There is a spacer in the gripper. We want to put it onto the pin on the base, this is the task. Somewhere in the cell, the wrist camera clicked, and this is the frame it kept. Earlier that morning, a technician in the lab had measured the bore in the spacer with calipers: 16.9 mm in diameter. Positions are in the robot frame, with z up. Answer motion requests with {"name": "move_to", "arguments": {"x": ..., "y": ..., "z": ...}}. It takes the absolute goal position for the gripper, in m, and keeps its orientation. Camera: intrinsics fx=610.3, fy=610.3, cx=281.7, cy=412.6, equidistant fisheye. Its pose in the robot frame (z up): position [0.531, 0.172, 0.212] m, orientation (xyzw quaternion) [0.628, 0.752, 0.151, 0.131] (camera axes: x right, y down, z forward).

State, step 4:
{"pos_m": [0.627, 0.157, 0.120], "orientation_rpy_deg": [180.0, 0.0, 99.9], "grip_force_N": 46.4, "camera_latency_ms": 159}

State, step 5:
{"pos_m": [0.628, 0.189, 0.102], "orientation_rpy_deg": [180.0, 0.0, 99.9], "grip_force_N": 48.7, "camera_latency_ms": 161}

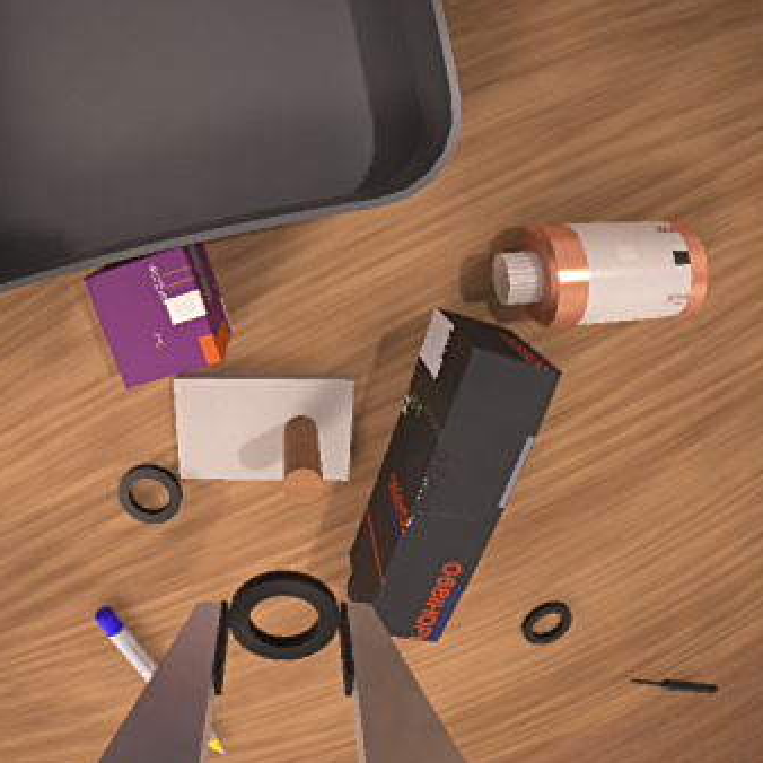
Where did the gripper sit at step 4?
[0.627, 0.157, 0.120]
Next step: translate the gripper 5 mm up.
{"name": "move_to", "arguments": {"x": 0.628, "y": 0.189, "z": 0.107}}
